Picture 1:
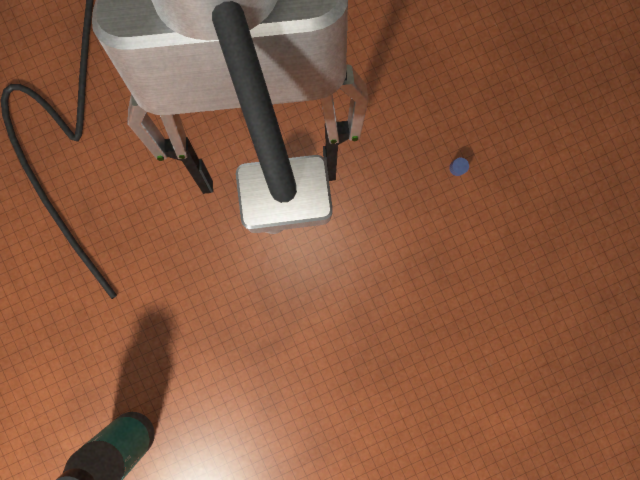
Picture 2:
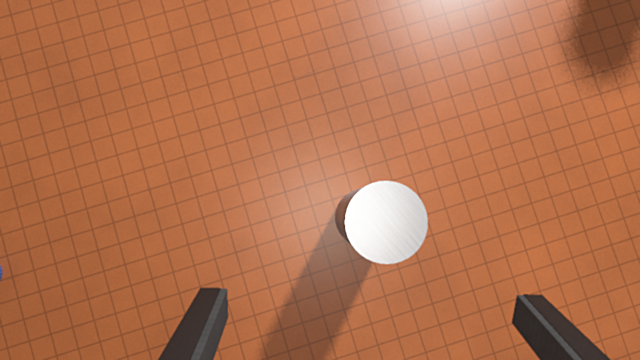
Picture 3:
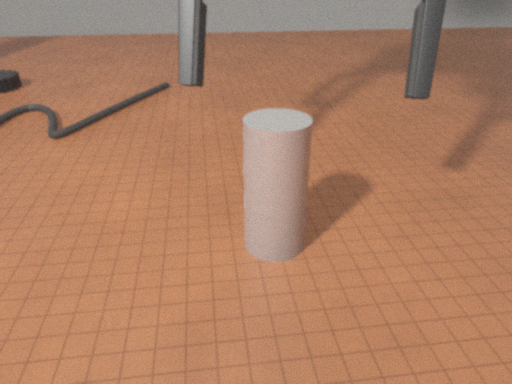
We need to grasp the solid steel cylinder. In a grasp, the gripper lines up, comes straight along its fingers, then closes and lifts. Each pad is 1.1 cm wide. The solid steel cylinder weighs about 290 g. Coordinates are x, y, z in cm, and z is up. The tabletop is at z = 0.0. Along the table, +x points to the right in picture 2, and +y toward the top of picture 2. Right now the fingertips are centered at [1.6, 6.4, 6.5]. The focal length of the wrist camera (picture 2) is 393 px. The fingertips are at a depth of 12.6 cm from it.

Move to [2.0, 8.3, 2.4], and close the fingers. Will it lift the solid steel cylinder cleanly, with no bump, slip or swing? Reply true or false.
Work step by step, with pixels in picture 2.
Open fingertips: [257, 235] and [471, 240]
Their height above the table: 2.4 cm
Way in: clear.
The fingers overlap it by 3.1 cm from their tips.
Width at the pads: 2.6 cm
Once gripped, the pads press on it about 15° from head-on.
Weight: about 290 g
Center of mass: [372, 219]
The pads can hold that.
Answer: true
